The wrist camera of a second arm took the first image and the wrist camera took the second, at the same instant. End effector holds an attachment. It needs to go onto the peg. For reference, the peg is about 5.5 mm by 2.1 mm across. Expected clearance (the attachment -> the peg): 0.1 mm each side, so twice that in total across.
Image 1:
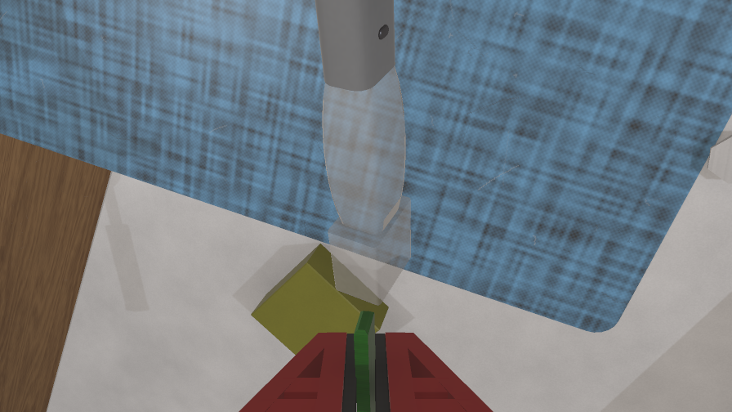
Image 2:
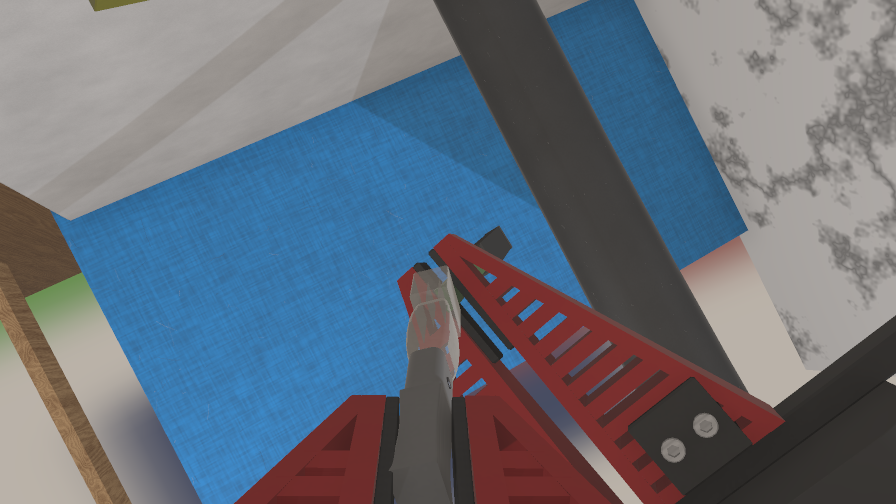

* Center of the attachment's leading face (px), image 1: (374, 273)
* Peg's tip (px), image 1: (364, 320)
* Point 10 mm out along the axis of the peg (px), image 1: (362, 261)
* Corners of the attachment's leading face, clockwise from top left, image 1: (369, 242), (412, 256), (379, 307), (334, 290)
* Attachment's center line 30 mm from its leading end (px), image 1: (361, 87)
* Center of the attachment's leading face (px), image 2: (437, 292)
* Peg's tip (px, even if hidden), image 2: (444, 299)
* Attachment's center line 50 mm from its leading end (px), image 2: (425, 438)
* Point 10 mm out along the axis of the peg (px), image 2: (435, 309)
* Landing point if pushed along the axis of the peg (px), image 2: (443, 286)
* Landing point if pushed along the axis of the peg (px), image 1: (375, 310)

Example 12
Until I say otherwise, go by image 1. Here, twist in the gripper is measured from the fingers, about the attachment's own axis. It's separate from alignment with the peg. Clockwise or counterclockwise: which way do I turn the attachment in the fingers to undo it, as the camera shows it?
clockwise

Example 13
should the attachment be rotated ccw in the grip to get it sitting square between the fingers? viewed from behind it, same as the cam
no

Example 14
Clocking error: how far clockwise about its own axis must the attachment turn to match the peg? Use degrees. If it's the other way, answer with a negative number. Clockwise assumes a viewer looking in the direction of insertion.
-19

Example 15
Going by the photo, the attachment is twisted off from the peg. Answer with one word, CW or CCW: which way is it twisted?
CW

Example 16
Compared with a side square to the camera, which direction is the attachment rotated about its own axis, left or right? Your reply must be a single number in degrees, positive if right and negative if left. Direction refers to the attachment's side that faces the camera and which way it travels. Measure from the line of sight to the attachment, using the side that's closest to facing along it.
-30

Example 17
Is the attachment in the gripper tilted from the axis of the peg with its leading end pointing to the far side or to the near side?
Far side

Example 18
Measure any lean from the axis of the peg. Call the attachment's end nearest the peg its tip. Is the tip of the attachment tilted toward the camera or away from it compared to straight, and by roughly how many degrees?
Away from the camera, 15°

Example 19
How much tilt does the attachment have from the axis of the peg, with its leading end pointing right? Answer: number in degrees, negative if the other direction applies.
2

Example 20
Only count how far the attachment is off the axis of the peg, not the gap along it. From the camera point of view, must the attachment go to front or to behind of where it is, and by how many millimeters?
To front, 2.2 mm

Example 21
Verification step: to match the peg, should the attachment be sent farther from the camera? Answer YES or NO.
NO

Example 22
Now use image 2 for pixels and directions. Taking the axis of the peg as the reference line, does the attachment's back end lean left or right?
Right

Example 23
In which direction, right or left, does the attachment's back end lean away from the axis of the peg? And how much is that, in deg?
Right, 9 deg
